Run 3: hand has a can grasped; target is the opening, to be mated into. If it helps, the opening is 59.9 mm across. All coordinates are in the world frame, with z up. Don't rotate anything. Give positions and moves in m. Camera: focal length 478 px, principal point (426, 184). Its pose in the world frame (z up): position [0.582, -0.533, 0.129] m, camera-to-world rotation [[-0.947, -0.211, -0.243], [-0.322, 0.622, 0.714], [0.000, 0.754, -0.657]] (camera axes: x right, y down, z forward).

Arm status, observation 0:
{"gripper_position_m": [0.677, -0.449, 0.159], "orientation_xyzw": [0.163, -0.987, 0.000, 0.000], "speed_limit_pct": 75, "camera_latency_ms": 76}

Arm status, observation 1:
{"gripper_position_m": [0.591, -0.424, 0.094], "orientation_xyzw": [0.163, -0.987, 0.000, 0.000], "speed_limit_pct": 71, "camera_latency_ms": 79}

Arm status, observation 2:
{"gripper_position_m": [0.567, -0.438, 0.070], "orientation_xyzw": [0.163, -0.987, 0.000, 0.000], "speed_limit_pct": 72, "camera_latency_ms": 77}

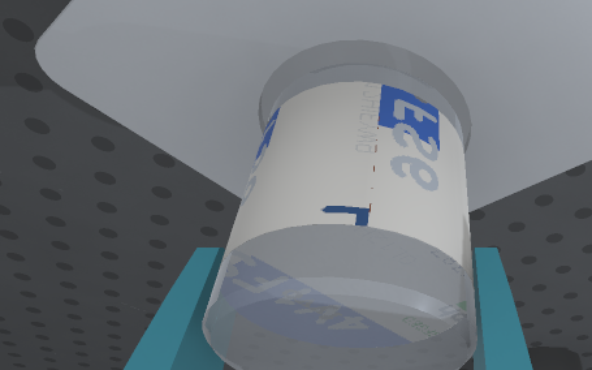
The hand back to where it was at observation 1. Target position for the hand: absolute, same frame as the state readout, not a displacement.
[0.591, -0.424, 0.094]
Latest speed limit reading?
72%
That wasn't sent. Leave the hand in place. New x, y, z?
[0.567, -0.438, 0.070]
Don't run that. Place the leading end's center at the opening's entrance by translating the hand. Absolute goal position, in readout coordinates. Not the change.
[0.568, -0.440, 0.070]
